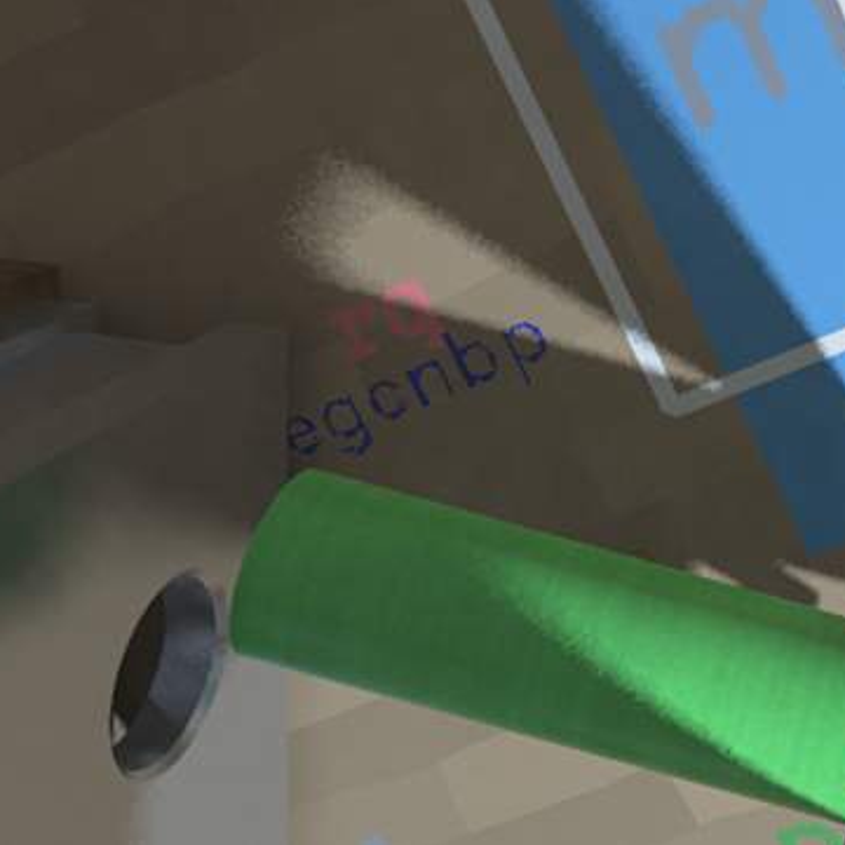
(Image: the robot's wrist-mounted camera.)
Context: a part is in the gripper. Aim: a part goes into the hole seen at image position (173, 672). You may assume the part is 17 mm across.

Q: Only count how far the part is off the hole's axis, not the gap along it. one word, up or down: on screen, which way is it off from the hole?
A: up
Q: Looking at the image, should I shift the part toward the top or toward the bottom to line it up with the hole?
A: Shift it toward the bottom of the image.
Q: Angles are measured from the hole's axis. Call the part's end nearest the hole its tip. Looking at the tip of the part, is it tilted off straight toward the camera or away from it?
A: Toward
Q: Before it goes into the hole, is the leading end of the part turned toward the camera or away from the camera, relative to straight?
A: toward
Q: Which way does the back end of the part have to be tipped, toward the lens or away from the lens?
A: Toward the lens
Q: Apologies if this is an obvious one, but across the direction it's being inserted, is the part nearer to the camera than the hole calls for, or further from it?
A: nearer
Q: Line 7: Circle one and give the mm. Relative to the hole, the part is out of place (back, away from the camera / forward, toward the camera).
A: Forward, toward the camera, 11 mm
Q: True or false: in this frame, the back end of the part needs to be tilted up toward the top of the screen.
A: True
